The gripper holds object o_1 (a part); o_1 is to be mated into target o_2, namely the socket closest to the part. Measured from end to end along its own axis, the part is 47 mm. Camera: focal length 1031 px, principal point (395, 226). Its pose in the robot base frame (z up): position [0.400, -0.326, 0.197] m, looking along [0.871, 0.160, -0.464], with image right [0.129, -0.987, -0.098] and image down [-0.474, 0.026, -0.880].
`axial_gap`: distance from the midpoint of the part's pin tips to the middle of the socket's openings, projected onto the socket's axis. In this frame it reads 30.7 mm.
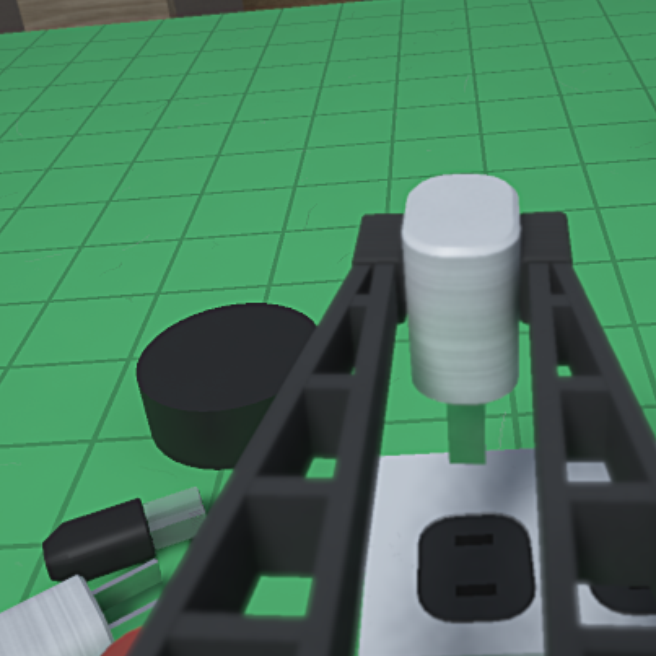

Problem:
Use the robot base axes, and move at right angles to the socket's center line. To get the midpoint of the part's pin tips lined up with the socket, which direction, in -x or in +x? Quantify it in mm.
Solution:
0 mm
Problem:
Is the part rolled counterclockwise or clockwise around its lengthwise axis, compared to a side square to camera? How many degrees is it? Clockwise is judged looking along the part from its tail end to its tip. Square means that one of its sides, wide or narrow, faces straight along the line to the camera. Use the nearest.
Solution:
Clockwise, 2°
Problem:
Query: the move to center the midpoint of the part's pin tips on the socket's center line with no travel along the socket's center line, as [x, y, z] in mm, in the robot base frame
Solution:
[-0.2, 0.7, 0.0]
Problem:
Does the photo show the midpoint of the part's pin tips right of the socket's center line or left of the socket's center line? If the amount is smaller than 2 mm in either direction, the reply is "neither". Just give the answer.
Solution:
neither
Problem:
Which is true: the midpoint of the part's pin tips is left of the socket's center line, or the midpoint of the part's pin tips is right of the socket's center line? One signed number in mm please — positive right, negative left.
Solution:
1
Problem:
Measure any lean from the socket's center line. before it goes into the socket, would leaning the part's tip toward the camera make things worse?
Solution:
no
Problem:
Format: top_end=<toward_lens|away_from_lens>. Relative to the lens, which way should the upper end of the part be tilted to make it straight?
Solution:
top_end=away_from_lens
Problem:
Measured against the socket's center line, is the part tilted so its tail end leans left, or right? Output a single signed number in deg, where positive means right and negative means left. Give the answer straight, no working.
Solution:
2
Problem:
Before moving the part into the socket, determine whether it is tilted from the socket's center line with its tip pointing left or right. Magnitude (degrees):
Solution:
Left, 2°
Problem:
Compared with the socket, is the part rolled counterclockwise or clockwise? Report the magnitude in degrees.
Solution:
Clockwise, 3°
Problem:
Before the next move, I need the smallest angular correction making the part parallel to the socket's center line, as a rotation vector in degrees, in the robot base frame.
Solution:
[-3, 2, 0]
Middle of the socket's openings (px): (475, 564)
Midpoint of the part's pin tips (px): (468, 438)
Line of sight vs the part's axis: 49°
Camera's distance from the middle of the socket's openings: 20.9 cm
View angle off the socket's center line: 44°
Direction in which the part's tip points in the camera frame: [0.06, 0.87, 0.50]
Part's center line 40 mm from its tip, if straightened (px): (451, 242)
